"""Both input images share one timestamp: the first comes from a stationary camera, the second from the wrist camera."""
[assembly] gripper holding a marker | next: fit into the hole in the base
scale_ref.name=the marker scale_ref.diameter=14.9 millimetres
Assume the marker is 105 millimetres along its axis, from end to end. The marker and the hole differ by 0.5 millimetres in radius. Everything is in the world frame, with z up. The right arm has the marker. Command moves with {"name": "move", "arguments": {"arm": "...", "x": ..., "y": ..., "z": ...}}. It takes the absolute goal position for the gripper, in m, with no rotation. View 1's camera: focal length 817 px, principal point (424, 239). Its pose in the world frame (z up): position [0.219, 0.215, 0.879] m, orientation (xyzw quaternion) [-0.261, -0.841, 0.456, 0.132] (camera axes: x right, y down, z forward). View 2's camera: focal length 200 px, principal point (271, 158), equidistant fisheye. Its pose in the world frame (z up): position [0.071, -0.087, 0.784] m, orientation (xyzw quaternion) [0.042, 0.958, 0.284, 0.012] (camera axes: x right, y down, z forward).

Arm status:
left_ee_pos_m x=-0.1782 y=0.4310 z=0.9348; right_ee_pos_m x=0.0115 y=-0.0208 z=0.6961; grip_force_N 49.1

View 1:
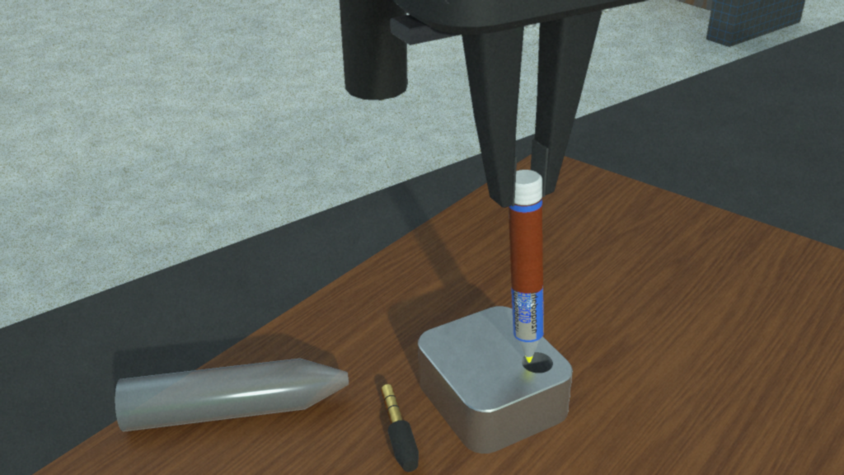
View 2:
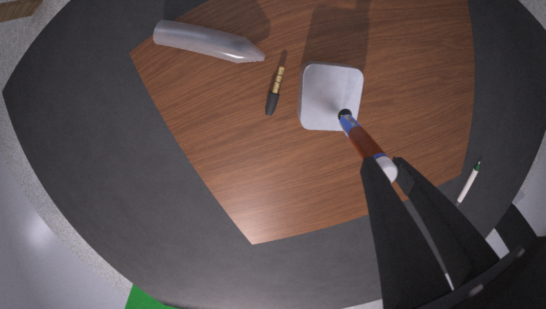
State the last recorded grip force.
49.1 N
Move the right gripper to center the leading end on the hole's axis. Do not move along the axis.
{"name": "move", "arguments": {"arm": "right", "x": 0.0070, "y": -0.0197, "z": 0.6961}}
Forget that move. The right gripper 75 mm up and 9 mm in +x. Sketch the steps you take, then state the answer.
Now at x=0.0115 y=-0.0208 z=0.6961
Move by x=0.0090 y=0.0000 z=0.0750
x: 0.0115 + 0.0090 = 0.0205
y: -0.0208 + 0.0000 = -0.0208
z: 0.6961 + 0.0750 = 0.7711
Answer: {"name": "move", "arguments": {"arm": "right", "x": 0.0205, "y": -0.0208, "z": 0.7711}}
